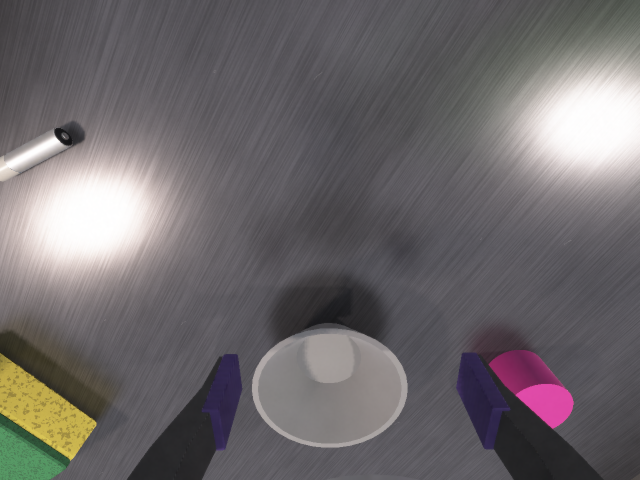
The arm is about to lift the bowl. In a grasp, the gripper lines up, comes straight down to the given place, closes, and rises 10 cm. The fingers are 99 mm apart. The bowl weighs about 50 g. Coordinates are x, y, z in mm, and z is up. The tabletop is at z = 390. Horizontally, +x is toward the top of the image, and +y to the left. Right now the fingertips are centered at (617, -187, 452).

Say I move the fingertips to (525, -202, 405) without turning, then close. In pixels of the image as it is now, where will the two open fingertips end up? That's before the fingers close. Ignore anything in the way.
(288, 429) and (435, 428)

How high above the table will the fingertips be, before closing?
15 mm

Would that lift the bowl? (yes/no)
no
